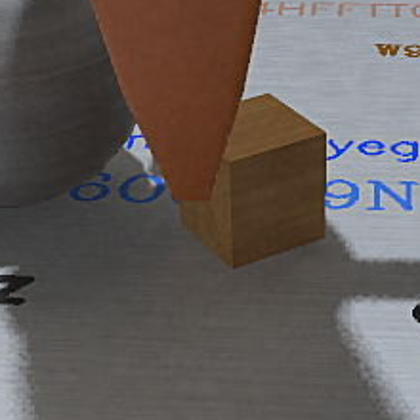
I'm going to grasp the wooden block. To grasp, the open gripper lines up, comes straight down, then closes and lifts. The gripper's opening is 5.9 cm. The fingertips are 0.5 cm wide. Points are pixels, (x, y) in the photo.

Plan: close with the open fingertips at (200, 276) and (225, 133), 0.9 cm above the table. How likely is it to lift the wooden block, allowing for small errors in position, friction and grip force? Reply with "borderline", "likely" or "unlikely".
borderline
